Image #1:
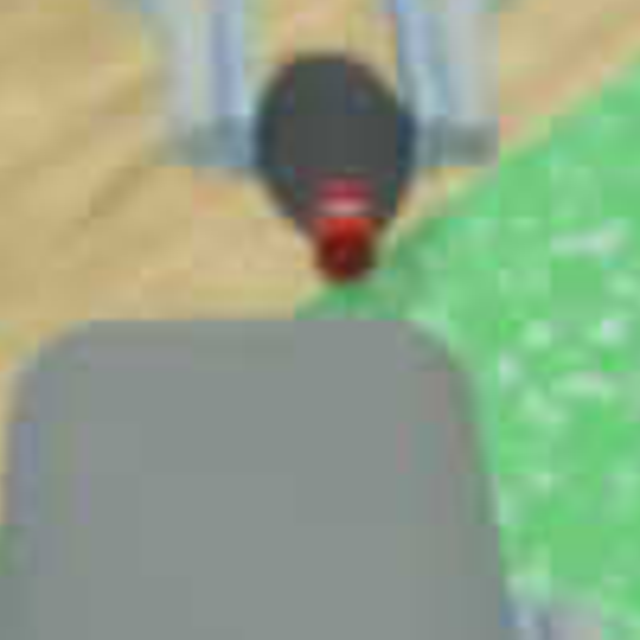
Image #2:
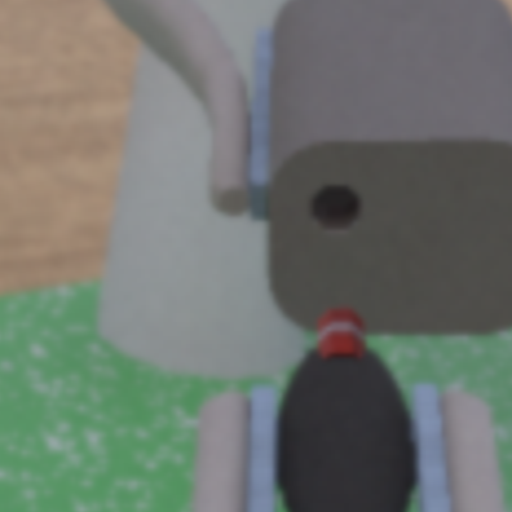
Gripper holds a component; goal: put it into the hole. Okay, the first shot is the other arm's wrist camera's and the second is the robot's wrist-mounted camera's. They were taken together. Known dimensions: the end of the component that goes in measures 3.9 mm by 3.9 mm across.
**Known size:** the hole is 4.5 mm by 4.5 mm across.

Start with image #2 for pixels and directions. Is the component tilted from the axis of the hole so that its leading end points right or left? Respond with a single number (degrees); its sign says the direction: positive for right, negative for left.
0

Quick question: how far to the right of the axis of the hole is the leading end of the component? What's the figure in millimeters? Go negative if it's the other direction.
0
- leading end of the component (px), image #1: [345, 258]
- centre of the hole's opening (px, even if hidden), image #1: [364, 427]
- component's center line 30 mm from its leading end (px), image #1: [326, 82]
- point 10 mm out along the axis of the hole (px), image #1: [355, 350]
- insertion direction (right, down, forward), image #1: [0.01, 0.46, -0.89]
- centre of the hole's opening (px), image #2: [336, 208]
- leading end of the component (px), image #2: [340, 327]
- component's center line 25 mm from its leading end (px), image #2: [346, 487]
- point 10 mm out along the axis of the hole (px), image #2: [338, 256]
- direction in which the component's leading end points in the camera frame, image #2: [0.00, -0.45, 0.89]
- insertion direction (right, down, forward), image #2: [0.00, -0.45, 0.89]
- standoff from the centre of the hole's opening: 23 mm
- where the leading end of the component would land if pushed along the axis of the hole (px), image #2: [336, 208]
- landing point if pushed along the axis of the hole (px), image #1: [364, 427]
